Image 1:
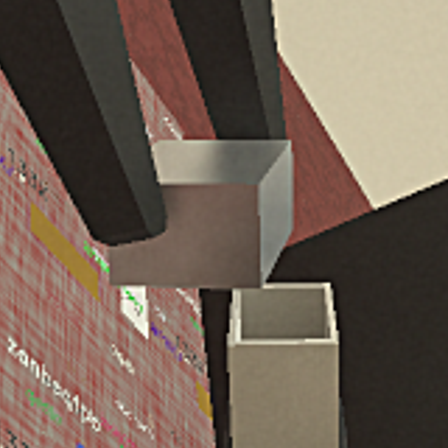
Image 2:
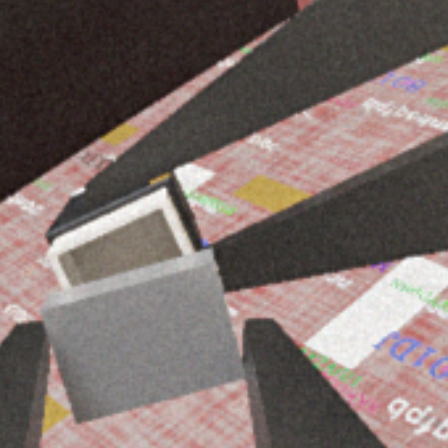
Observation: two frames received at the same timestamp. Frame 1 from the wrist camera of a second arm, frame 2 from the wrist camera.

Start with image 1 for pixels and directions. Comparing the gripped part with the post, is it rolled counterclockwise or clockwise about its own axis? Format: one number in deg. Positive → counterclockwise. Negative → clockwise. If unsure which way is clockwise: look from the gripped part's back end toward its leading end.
-9
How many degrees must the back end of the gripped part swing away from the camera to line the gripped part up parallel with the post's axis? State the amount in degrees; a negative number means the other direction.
-1
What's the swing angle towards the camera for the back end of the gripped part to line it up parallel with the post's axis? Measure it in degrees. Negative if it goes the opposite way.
1
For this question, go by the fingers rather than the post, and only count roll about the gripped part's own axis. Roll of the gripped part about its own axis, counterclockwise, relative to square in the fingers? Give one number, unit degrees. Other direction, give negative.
16
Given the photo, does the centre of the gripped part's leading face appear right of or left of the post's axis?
left
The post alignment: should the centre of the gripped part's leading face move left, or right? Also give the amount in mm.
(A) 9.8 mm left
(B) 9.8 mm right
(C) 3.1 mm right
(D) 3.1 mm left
B
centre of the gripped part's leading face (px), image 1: (208, 256)
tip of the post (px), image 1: (282, 312)
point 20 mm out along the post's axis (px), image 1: (279, 169)
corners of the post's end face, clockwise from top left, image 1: (233, 285), (330, 283), (338, 342), (227, 345)
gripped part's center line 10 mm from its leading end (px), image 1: (205, 184)
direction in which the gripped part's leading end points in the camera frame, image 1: [0.01, 0.93, 0.38]
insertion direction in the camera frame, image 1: [0.01, 0.92, 0.40]
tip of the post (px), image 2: (123, 263)
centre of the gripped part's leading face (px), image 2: (146, 325)
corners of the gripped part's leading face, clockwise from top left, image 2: (49, 293), (211, 247), (242, 356), (83, 400)
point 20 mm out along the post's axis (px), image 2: (120, 285)
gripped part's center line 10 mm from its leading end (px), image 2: (144, 339)
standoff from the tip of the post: 8.1 mm
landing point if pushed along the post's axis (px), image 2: (146, 314)
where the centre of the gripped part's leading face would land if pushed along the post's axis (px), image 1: (210, 313)
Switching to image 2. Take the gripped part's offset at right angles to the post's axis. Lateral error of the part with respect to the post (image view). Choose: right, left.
Right
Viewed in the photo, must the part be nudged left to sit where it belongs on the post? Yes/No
Yes
